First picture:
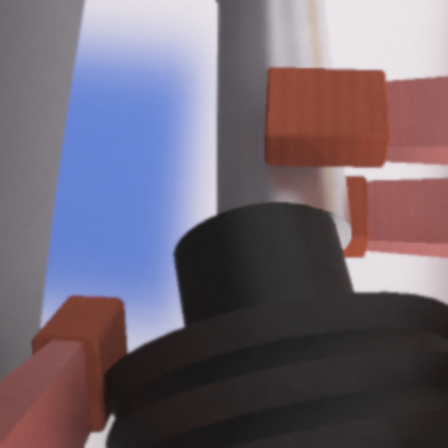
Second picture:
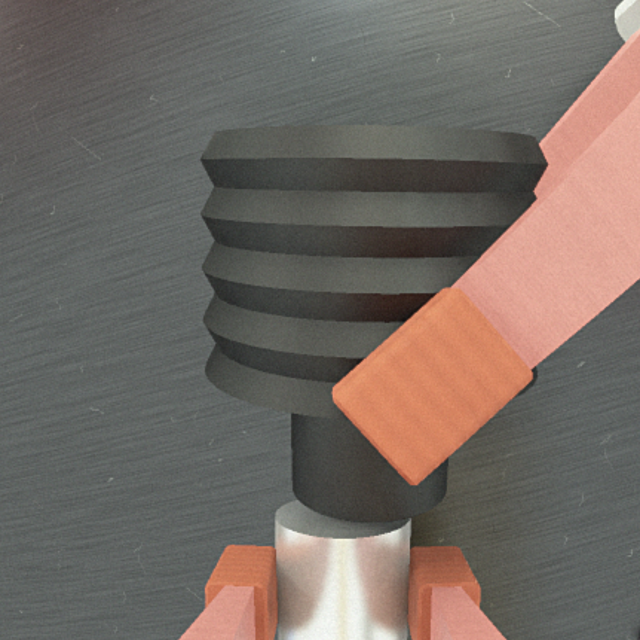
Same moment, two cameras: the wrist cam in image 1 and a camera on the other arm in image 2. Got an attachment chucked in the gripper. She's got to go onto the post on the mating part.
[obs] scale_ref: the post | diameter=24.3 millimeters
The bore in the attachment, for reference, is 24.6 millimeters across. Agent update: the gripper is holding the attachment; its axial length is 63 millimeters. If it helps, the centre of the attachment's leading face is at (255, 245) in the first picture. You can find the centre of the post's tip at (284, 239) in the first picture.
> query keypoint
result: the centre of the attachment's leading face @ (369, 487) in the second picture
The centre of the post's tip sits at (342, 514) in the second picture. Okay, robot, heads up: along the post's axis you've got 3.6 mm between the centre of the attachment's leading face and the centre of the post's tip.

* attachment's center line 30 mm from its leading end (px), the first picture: (291, 408)
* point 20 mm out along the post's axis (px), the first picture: (290, 342)
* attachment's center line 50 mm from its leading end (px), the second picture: (373, 213)
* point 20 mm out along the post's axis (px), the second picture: (343, 405)
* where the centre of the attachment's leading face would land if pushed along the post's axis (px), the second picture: (369, 505)
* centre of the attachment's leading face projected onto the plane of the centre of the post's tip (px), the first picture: (254, 226)

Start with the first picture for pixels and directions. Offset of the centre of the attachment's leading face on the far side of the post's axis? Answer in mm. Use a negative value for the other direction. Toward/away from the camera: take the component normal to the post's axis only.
-5.1

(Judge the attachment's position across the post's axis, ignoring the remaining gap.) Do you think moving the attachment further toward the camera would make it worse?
Yes

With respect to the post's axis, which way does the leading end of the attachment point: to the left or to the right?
left

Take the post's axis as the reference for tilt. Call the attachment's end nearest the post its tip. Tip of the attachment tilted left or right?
Left

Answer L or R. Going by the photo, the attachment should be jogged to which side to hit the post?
R

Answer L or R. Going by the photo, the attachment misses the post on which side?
L
